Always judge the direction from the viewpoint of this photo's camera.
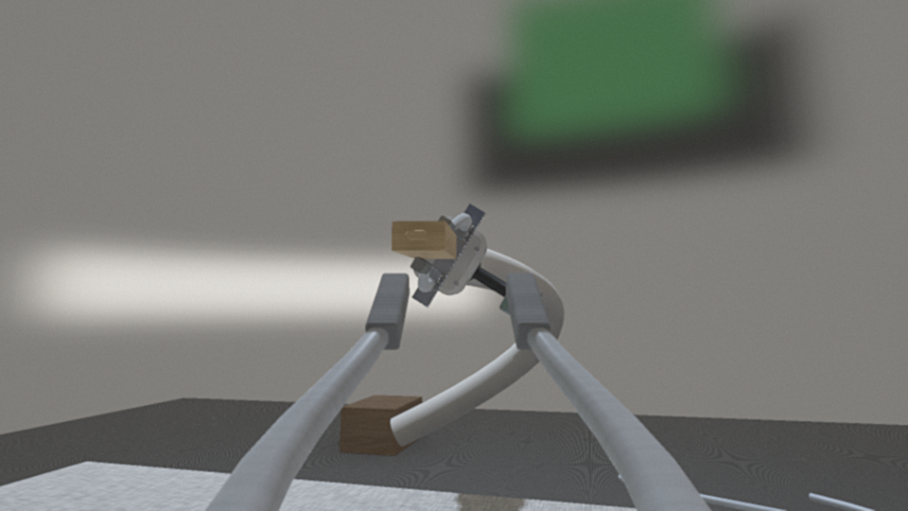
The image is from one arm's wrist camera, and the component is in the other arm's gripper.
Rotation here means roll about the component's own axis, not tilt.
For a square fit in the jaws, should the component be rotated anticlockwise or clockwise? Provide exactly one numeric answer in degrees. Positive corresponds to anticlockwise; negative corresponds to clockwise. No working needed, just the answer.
-31.6

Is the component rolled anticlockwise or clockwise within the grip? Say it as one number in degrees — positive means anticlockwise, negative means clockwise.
+31.6
